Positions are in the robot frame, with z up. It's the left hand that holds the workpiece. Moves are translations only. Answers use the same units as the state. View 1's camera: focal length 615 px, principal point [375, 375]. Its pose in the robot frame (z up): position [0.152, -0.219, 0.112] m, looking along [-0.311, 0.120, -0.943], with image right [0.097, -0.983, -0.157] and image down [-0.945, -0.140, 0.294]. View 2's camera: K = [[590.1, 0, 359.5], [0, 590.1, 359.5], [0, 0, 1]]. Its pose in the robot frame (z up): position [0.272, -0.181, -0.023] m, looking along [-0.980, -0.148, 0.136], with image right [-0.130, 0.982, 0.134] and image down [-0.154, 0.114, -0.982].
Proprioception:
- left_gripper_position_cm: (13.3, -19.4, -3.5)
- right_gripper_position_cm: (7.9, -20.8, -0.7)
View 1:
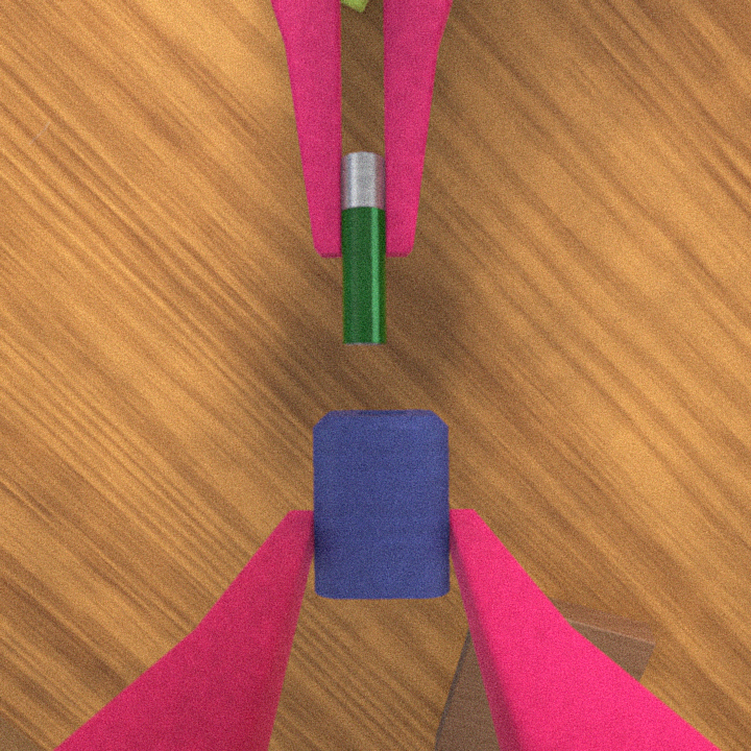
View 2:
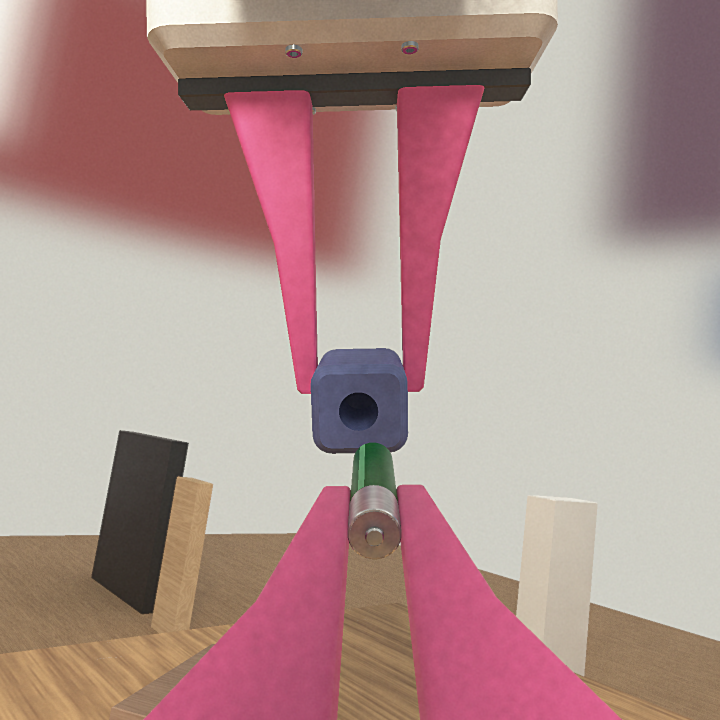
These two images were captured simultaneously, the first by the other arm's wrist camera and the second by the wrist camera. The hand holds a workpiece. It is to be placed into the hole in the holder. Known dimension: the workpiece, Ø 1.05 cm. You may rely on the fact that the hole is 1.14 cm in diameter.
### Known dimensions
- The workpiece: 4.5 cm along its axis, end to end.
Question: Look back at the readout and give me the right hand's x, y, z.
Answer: (7.9, -20.8, -0.7)
